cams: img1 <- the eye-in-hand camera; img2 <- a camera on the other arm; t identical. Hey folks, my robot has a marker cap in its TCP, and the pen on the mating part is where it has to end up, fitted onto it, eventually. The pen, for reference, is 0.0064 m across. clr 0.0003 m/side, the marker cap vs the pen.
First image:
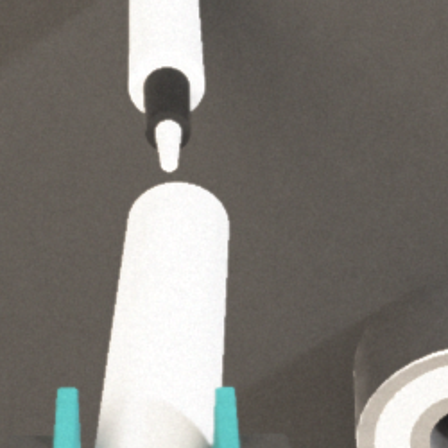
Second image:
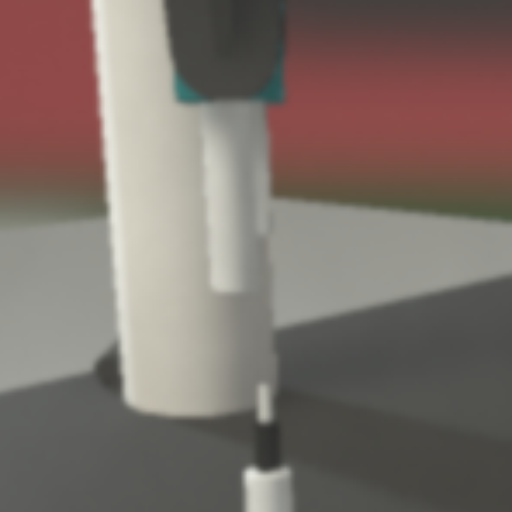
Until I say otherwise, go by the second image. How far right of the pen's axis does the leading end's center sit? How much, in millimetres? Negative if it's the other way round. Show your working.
Leading end at [237, 289], pen at [264, 384]
Gap along the axis ≈ 20.9 mm
Pushed straight on, it lands at [242, 384]
Its miss has a component of 22.2 px left
Scale that way ≈ 4.61 px/mm
Offset = 22.2 / 4.61 = 4.8 mm
Final answer: -4.8
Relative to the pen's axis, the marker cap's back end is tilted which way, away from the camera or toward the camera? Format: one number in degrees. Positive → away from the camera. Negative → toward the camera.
-4
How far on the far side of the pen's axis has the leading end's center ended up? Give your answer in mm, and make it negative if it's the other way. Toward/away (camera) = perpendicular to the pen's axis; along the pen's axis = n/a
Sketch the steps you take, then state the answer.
The second image: leading end at [237, 289], pen at [264, 384]
The first image: leading end at [178, 224], pen at [169, 164]
Let g be the gap along the axis, d the offset away from the second image's camera, and s the offset to the right in the second image
s ≈ -4.8 mm
In the second image it looks 20.8 mm out along the axis: 0.99 g + 0.16 d = 20.8
In the first image it looks 0.8 mm across the axis (right is positive): 1.0 d + 0.06 s = 0.8
Solving: g = 20.8 mm, d = 1.1 mm
Final answer: 1.1
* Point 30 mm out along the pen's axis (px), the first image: [174, 312]
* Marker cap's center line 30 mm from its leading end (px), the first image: [160, 406]
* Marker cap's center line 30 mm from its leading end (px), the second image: [230, 147]
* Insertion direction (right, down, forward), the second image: [0.01, 0.97, 0.24]
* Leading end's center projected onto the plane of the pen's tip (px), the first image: [174, 128]
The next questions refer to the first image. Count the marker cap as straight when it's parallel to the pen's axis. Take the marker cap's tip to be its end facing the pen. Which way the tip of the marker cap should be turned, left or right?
It should be turned to the left.
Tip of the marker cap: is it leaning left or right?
Right.
